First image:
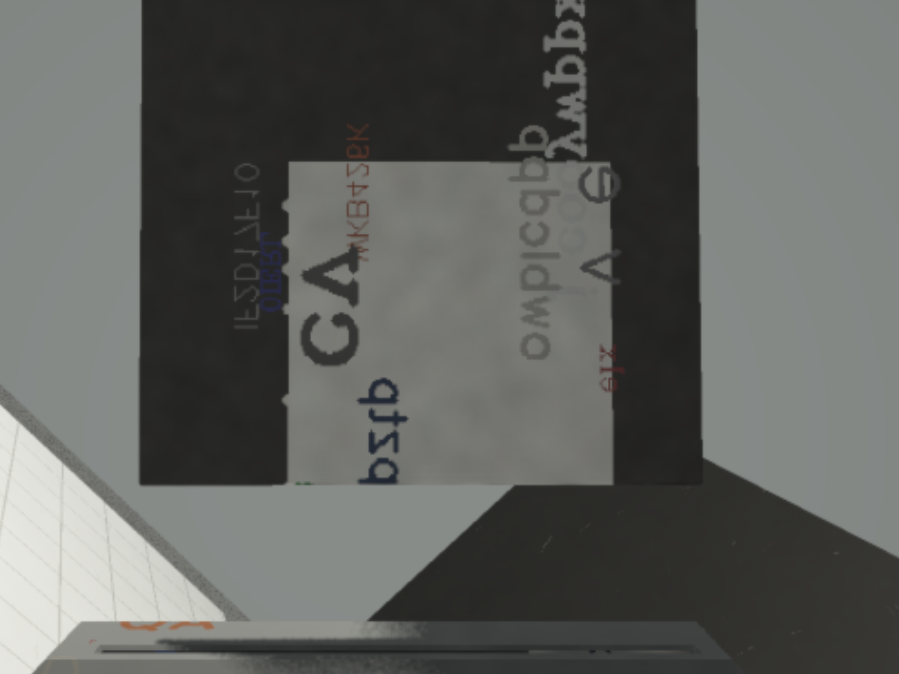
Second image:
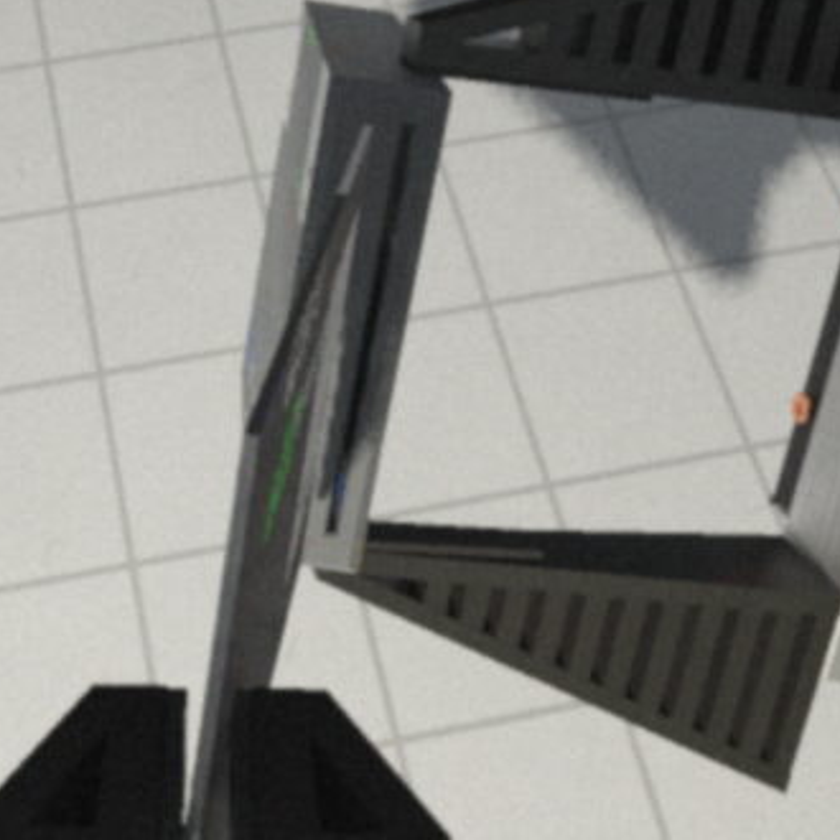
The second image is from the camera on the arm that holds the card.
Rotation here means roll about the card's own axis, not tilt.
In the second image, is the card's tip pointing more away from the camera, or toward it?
away
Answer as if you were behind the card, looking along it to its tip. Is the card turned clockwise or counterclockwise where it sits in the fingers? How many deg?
clockwise, 6°
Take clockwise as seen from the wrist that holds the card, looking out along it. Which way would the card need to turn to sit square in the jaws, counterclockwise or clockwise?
counterclockwise
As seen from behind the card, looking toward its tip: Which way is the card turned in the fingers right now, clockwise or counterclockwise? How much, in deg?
clockwise, 6°
